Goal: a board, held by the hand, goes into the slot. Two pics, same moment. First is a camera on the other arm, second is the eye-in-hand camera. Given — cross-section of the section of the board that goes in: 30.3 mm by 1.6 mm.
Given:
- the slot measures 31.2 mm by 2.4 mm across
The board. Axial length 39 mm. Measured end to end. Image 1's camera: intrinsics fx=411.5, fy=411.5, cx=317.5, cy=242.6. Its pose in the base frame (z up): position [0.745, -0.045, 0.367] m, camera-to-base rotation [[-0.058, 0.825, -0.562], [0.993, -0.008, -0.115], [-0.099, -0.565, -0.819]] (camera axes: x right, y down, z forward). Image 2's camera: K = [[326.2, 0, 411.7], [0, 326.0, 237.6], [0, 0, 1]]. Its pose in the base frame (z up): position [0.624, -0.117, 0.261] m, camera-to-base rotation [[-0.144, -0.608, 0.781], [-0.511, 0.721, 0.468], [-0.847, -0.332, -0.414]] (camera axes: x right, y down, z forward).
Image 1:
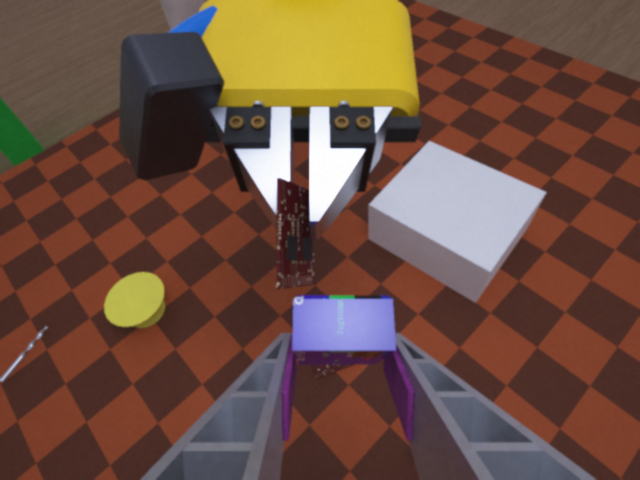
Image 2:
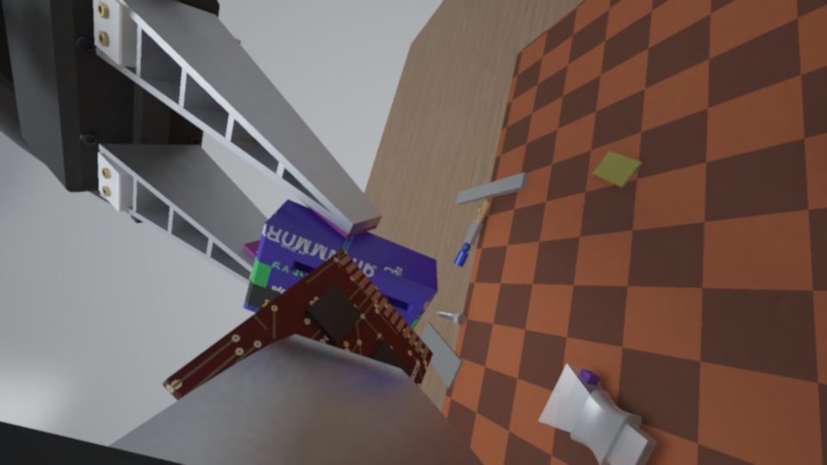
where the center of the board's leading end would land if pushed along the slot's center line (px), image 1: (296, 316)
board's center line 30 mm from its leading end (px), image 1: (296, 207)
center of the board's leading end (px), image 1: (296, 286)

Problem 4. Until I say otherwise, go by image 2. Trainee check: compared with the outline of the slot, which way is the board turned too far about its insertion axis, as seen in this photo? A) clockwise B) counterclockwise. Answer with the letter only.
A
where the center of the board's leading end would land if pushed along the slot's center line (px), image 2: (391, 273)
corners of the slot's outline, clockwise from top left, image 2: (295, 262), (410, 305), (407, 312), (293, 269)
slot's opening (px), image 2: (353, 288)

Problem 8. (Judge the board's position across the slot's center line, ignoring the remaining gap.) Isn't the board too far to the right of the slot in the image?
Yes

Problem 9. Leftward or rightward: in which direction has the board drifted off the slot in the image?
Rightward

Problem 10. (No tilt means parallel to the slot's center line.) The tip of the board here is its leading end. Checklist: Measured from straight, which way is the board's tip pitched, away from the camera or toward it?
The tip is pitched 4° away from the camera.
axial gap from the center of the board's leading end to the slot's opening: 11 mm
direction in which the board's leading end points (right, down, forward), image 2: [0.32, -0.35, 0.88]

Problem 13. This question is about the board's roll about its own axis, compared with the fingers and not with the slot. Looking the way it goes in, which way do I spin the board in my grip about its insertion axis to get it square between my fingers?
Counterclockwise
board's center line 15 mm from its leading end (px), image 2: (354, 346)
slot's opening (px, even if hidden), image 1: (320, 312)

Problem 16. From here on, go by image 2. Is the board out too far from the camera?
No

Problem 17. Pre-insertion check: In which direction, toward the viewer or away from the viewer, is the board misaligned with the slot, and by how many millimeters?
Toward the viewer, 7 mm
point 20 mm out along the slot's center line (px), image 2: (334, 350)
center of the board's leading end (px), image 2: (386, 302)

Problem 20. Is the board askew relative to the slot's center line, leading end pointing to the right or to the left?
right
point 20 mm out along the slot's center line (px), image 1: (319, 258)
